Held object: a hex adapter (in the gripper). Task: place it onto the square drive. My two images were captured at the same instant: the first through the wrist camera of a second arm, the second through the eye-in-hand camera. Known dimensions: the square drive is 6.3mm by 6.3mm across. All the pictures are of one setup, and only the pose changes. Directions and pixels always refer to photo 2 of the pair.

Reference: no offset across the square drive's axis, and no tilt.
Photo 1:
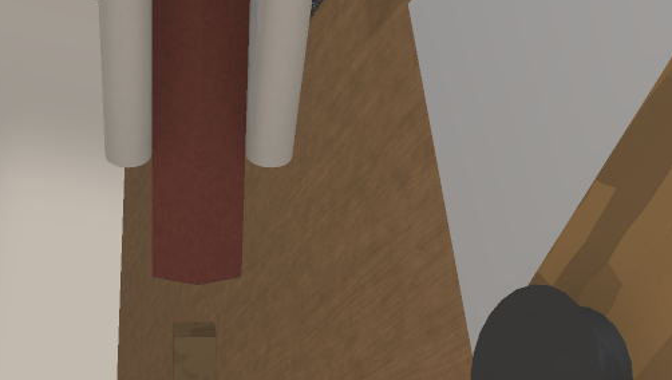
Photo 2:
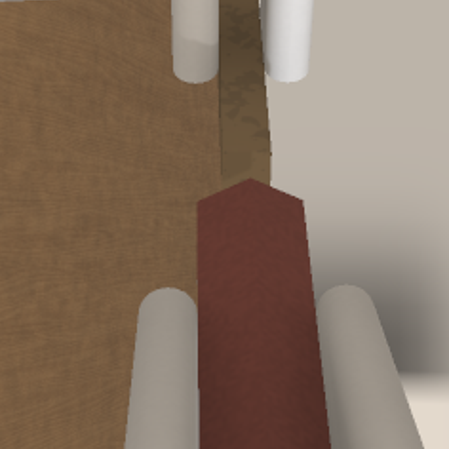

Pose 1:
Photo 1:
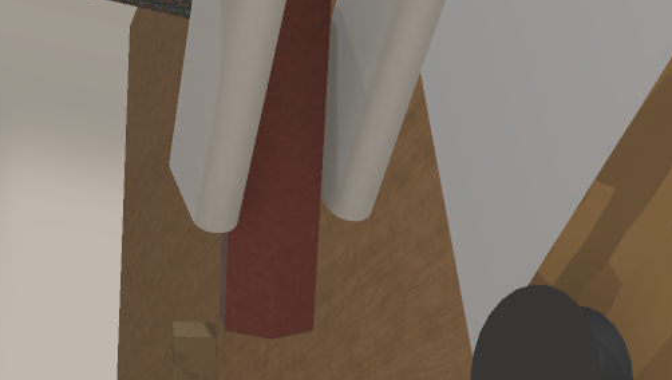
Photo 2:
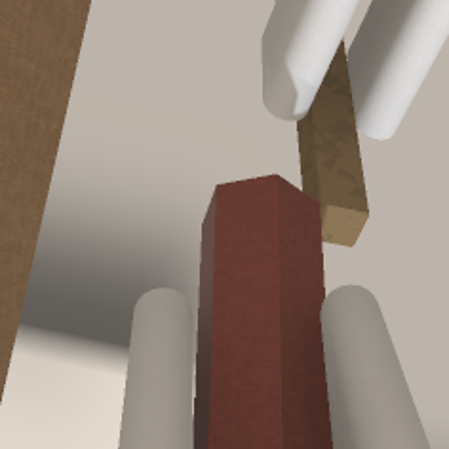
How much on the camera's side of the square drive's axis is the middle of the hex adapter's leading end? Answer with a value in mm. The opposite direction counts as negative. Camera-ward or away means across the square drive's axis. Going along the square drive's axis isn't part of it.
4.7

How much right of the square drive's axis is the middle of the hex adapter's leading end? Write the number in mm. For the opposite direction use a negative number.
-9.3

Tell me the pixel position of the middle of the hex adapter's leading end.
(260, 212)

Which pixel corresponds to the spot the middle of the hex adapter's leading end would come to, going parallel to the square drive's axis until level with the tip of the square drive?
(260, 204)

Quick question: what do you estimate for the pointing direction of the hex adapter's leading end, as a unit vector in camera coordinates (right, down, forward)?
[0.01, -0.64, 0.77]

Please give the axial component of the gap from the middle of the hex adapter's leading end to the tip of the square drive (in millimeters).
1.3
